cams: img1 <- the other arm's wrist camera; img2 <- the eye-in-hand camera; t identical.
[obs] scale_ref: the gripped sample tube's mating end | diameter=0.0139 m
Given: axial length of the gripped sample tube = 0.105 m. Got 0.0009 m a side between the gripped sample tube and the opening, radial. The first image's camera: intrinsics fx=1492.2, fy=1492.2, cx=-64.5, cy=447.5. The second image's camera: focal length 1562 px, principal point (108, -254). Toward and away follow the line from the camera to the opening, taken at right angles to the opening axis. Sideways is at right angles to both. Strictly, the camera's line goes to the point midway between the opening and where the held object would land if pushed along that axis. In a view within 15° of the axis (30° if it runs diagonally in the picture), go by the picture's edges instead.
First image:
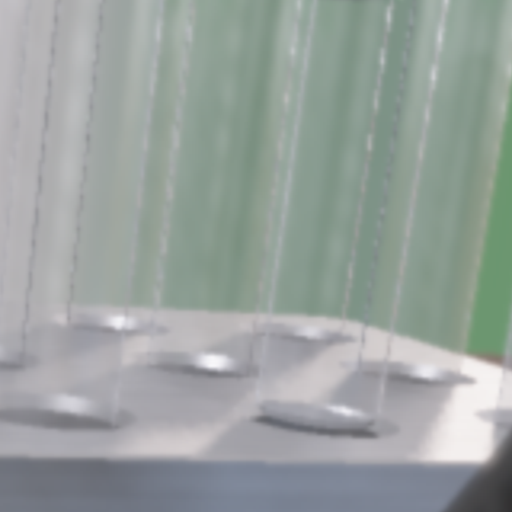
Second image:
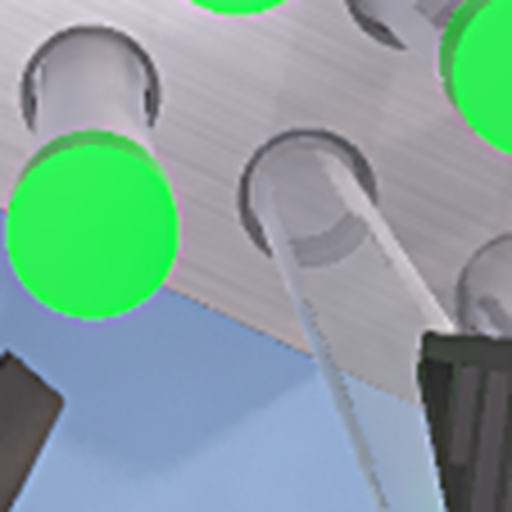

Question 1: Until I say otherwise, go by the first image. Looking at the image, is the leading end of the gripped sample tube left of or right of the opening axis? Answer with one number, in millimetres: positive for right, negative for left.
0

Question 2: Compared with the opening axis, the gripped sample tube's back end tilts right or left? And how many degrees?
0°

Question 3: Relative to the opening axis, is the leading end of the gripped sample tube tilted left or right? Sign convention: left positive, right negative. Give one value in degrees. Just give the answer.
0
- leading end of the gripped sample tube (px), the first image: (315, 416)
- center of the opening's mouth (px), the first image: (316, 418)
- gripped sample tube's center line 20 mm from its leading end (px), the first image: (342, 242)
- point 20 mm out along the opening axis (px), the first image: (341, 244)
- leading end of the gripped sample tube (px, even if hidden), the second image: (306, 198)
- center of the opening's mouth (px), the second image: (307, 197)
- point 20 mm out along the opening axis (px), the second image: (331, 246)
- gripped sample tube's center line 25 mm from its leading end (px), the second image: (339, 261)
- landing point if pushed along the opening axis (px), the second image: (306, 198)
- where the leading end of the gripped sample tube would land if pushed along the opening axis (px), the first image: (315, 418)
